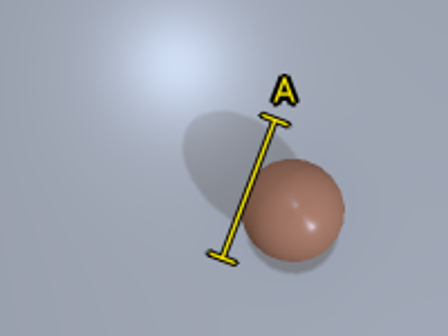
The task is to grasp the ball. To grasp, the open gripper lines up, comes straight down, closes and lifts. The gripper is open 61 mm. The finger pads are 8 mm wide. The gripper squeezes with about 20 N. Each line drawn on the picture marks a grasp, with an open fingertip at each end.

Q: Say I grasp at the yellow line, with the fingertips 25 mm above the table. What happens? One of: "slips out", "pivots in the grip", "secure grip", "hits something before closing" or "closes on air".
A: slips out
